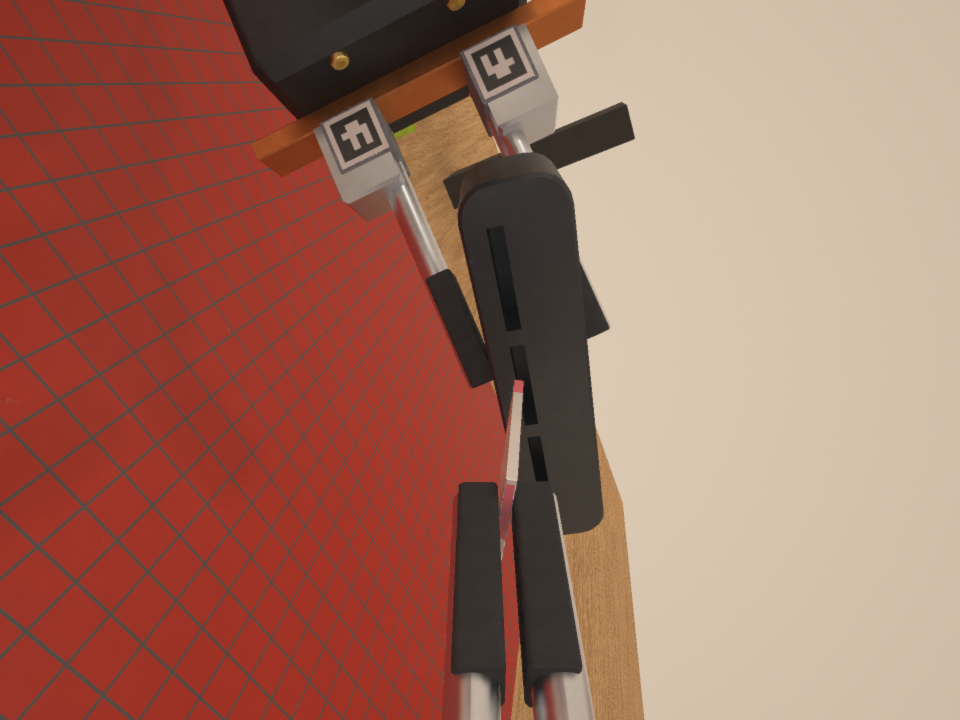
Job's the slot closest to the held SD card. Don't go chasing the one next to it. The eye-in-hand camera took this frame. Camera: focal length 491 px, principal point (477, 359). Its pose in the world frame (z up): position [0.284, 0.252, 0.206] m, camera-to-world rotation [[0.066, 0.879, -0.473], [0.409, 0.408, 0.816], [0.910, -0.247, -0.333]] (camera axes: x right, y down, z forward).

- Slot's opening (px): (524, 387)
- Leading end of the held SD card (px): (512, 418)
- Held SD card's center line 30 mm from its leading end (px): (504, 514)
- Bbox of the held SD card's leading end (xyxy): [502, 379, 523, 454]
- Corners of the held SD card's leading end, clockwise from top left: (514, 379), (523, 380), (510, 454), (502, 452)
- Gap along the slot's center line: 7.0 mm
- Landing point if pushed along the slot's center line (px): (510, 401)
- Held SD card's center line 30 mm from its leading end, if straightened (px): (521, 515)
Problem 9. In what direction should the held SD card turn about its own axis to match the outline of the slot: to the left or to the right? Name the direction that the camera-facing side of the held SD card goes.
Left
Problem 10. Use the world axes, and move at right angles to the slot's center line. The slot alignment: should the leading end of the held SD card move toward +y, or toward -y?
-y
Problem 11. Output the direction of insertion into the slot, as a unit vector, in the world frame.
[-0.87, 0.47, -0.15]
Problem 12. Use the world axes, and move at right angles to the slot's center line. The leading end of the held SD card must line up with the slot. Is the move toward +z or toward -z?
+z
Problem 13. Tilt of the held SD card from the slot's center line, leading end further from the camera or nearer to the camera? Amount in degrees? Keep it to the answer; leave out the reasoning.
Further, 1°
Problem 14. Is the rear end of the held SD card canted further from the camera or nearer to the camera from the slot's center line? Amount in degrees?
Nearer, 1°
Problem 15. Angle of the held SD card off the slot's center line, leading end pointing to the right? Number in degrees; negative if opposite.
6
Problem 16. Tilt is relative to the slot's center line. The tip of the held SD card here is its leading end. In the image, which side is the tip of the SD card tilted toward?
Right
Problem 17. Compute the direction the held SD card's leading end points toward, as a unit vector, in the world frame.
[-0.86, 0.51, -0.04]
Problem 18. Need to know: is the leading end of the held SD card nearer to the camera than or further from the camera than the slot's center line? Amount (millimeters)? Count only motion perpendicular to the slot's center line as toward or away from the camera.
Further, 4.0 mm
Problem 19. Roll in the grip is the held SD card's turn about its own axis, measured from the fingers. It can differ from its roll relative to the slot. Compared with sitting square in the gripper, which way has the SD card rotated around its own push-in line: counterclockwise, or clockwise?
It has rotated clockwise, by 6 degrees.
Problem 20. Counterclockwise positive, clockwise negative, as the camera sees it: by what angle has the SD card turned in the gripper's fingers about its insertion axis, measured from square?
-6°
